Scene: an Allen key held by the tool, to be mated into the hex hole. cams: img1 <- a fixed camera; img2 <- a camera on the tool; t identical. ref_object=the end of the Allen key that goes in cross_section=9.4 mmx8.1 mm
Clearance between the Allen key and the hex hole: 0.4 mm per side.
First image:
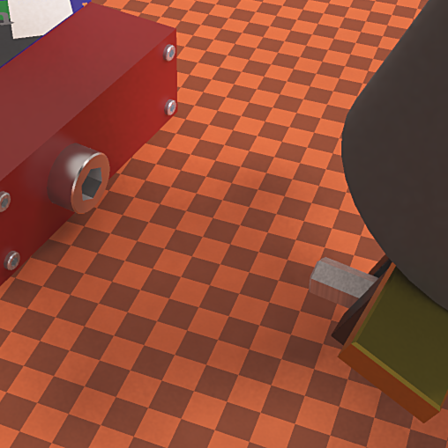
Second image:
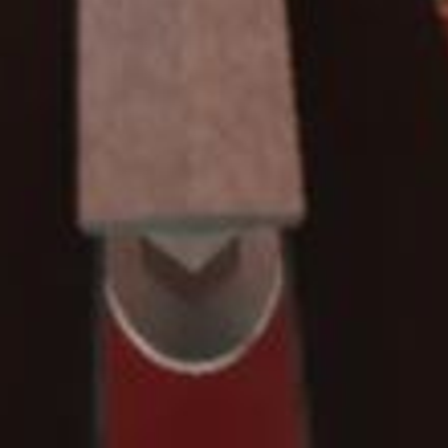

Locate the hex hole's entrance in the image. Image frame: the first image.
[91, 183]

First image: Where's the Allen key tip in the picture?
[315, 273]

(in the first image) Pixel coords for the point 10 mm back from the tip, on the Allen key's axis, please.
[354, 289]

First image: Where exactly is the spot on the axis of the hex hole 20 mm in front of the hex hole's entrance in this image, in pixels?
[155, 209]

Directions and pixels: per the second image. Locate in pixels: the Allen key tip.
[188, 154]

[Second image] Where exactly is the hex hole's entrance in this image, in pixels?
[190, 229]

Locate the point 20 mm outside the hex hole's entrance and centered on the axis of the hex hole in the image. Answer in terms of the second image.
[189, 210]

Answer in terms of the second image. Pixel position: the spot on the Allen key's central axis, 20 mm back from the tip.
[185, 102]

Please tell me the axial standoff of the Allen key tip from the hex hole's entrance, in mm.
65.2 mm

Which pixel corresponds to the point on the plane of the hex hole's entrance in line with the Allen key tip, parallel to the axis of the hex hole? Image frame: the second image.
[192, 239]

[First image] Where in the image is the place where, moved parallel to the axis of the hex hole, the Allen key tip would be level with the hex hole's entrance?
[91, 182]

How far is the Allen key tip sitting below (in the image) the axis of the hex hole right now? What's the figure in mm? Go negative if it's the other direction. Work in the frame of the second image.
0.6

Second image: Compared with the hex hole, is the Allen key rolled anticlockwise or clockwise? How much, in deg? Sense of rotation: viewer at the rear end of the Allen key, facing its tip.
0°

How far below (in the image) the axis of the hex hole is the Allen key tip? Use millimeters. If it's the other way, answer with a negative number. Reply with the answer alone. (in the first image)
-0.3
